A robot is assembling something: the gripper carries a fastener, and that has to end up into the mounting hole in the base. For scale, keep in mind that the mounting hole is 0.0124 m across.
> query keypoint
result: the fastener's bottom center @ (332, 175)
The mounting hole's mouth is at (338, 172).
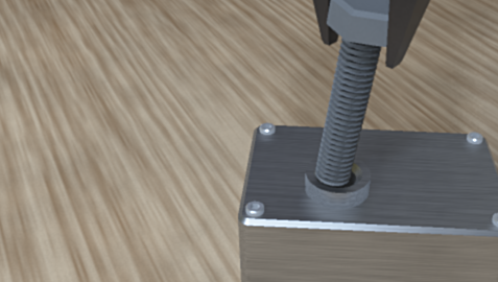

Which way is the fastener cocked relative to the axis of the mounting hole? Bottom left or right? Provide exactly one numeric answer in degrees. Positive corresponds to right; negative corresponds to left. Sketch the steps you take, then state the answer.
Bottom at (332, 175)
50 mm back along its center line: (363, 36)
If it were straight, that would be at (342, 34)
The difference has a component of 20.8 px right
At about 3.57 px/mm, that's 20.8 / 3.57 = 5.8 mm
Its tail end leans asin(5.8 / 50) = 7° that way, so its bottom points left
Final answer: -7
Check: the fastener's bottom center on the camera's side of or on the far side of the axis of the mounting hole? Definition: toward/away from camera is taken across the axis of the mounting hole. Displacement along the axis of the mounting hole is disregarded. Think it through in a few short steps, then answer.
Bottom at (332, 175), mounting hole at (338, 172)
Gap along the axis ≈ 0.8 mm
Pushed straight in, it lands at (332, 177)
Its miss has a component of 5.0 px towards the camera
Scale that way ≈ 1.82 px/mm
Offset = 5.0 / 1.82 = 2.7 mm
Final answer: camera's side
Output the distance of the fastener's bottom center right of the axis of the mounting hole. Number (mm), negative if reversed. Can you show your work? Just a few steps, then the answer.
Bottom at (332, 175), mounting hole at (338, 172)
Gap along the axis ≈ 0.8 mm
Pushed straight in, it lands at (332, 177)
Its miss has a component of 5.6 px left
Scale that way ≈ 3.01 px/mm
Offset = 5.6 / 3.01 = 1.9 mm
Final answer: -1.9
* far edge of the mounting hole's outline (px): (338, 161)
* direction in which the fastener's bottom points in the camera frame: [-0.14, 0.78, 0.61]
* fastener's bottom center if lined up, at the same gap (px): (338, 170)
